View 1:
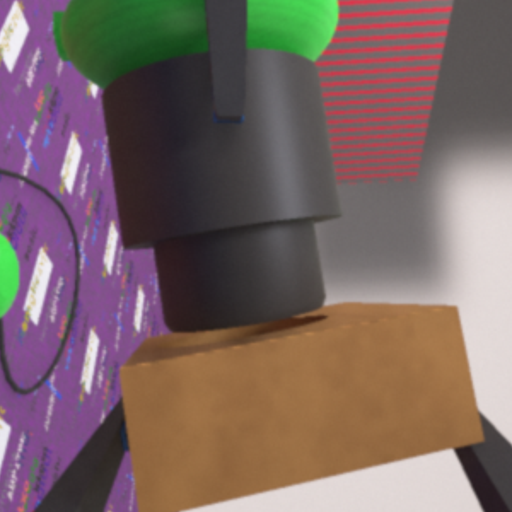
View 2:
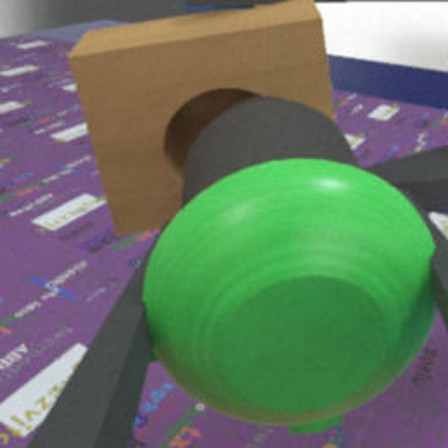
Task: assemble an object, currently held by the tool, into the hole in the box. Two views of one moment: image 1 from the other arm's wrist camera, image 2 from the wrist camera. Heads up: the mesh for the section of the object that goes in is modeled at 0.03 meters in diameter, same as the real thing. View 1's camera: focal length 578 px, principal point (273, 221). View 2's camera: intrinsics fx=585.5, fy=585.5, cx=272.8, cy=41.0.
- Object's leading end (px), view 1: (246, 317)
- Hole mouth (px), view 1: (243, 330)
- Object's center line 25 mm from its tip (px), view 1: (226, 183)
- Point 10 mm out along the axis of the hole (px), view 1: (235, 280)
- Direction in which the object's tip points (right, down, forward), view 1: [0.16, 0.99, -0.06]
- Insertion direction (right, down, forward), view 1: [0.17, 0.98, -0.10]
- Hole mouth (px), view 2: (228, 147)
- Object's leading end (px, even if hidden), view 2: (263, 147)
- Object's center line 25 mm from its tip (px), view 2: (274, 201)
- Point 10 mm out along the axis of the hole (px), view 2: (228, 167)
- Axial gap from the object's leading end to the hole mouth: 2.9 mm
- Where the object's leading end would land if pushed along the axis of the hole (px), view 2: (262, 141)
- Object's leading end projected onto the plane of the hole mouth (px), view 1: (249, 333)

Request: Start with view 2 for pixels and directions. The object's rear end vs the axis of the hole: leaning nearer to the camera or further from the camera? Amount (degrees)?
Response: 0 degrees

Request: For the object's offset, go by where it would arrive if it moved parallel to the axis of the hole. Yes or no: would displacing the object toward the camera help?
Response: No

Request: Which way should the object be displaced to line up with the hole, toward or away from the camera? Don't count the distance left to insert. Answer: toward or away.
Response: away

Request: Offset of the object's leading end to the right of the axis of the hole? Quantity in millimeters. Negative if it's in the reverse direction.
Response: 9.2

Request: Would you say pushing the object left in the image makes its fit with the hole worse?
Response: No

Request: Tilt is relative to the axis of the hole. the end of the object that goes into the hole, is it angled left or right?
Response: left

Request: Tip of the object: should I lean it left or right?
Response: Right.
